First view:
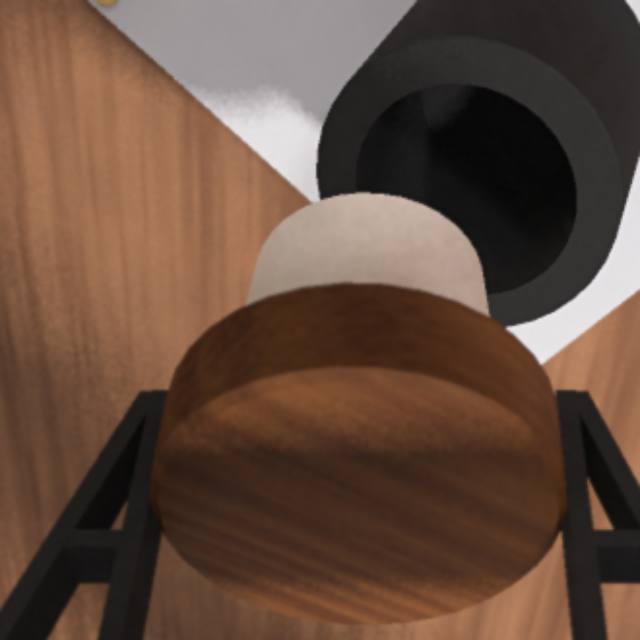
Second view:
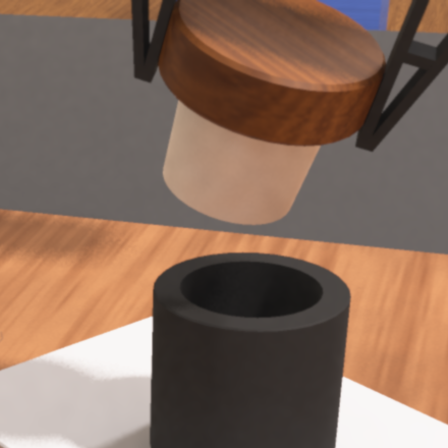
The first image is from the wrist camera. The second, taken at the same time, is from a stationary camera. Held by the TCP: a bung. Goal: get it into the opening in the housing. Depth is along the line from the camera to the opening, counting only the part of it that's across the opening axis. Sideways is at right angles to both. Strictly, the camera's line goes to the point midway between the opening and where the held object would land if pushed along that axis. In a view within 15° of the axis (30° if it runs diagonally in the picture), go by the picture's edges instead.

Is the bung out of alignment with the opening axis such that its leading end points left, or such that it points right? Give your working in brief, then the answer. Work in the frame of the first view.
Leading end at (369, 287)
30 mm back along its center line: (362, 463)
If it were straight, that would be at (288, 423)
The difference has a component of 84.0 px right
At about 8.97 px/mm, that's 84.0 / 8.97 = 9.4 mm
Its rear end leans asin(9.4 / 30) = 18° that way, so its leading end points left
Answer: left
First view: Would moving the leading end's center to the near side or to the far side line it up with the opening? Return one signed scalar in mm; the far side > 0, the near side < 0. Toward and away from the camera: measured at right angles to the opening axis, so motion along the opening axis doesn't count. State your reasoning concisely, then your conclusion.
The first view: leading end at (369, 287), opening at (463, 196)
The second view: leading end at (227, 185), opening at (250, 288)
Let g be the gap along the axis, d the offset away from the first view's camera, and s the offset to the right in the first view
s ≈ -5.1 mm
In the first view it looks 16.0 mm out along the axis: 0.49 g + 0.87 d + 0.03 s = 16.0
In the second view it looks 22.6 mm out along the axis: 0.92 g - 0.35 d - 0.19 s = 22.6
Solving: g = 25.2 mm, d = 4.4 mm
Answer: -4.4
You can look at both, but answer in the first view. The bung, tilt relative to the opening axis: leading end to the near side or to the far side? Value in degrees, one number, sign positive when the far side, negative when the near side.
-3
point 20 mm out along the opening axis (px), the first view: (428, 263)
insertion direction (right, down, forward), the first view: [0.27, -0.62, 0.74]
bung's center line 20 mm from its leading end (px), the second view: (254, 107)
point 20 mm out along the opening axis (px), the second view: (255, 206)
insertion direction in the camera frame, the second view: [0.03, 0.88, 0.47]
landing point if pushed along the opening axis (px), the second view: (222, 289)
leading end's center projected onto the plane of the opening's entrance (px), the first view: (420, 201)
